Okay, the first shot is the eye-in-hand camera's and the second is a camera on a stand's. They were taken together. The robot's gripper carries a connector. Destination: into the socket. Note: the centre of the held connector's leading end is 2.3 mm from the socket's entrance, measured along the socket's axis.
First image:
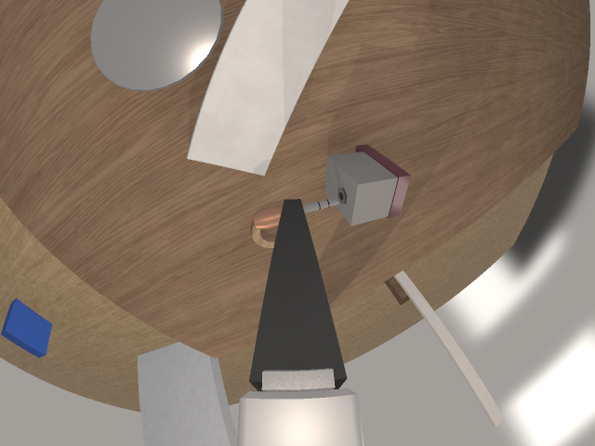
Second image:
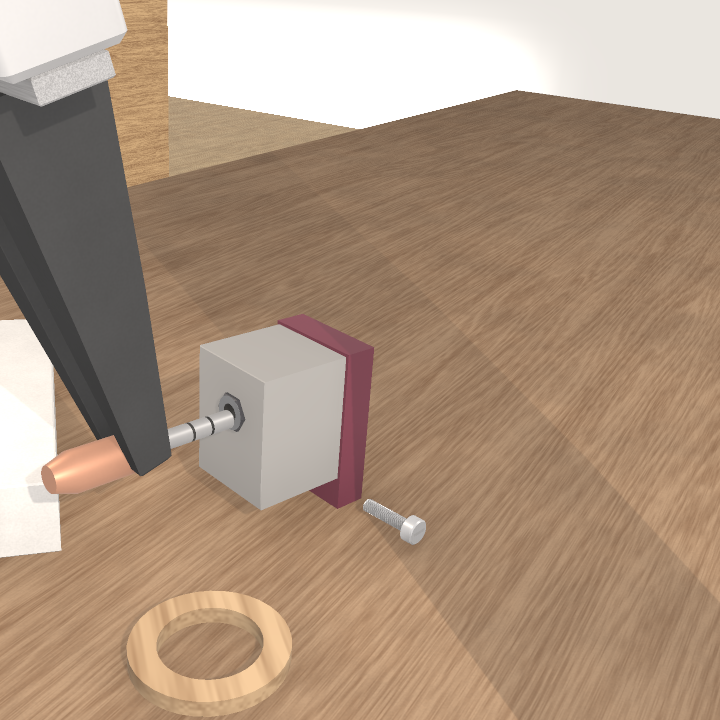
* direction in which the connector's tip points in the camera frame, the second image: [0.69, -0.22, 0.68]
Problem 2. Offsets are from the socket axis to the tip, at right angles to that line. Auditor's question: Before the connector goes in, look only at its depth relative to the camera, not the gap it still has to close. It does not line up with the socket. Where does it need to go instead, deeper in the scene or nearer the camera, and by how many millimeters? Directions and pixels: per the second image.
Deeper in the scene, 3.0 mm
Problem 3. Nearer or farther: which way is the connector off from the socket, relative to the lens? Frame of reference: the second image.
Nearer
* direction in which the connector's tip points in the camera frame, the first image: [0.94, -0.26, 0.24]
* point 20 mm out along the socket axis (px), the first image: (317, 201)
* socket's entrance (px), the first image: (341, 196)
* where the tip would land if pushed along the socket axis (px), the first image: (340, 200)
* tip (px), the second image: (230, 418)
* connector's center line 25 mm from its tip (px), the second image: (168, 439)
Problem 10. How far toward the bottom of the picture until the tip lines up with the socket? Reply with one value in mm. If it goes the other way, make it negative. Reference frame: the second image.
-1.8
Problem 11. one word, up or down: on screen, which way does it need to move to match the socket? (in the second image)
up
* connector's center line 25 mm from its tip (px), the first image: (308, 208)
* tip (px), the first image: (338, 200)
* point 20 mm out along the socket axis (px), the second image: (179, 429)
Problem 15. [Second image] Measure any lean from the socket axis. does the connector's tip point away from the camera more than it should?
yes
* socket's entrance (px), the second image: (229, 412)
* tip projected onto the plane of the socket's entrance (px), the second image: (235, 416)
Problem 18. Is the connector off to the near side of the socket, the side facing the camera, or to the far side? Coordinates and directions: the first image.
far
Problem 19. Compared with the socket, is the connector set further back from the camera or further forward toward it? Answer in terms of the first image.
Further back
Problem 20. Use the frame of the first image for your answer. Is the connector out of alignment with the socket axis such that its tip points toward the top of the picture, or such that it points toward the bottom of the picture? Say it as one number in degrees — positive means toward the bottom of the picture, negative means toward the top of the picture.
-2
